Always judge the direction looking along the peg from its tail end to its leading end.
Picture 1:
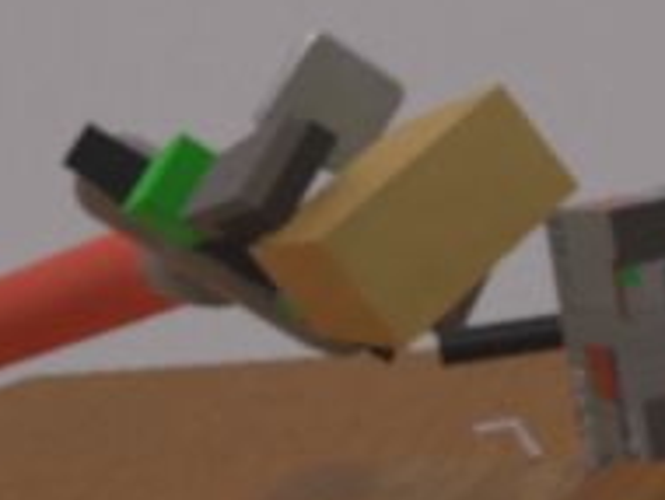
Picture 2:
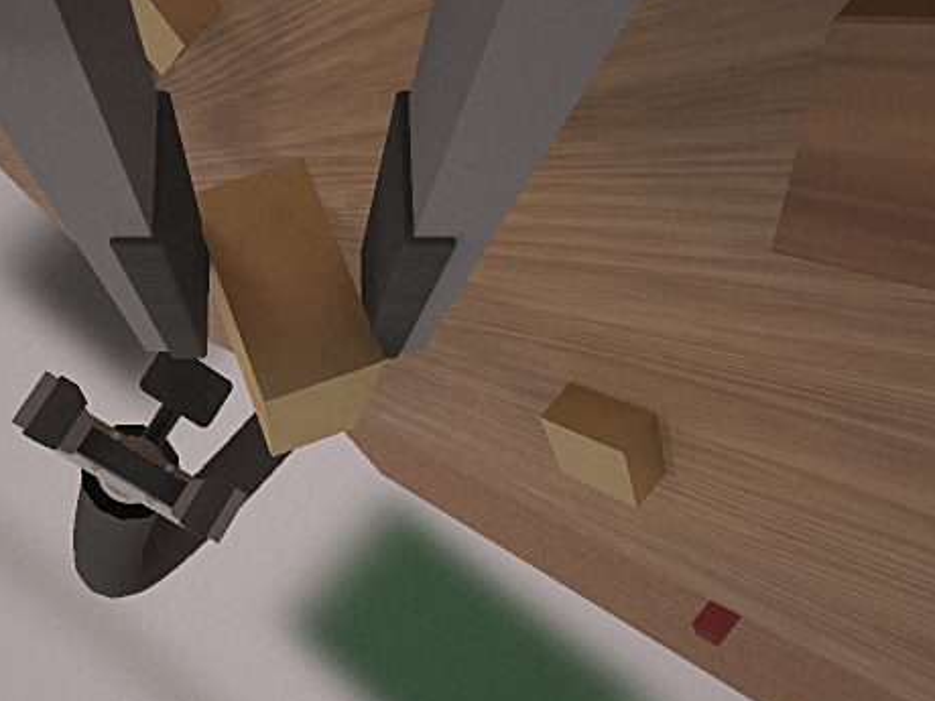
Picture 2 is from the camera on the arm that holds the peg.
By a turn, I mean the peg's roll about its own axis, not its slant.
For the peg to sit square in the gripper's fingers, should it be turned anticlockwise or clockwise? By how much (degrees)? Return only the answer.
clockwise, 20 degrees
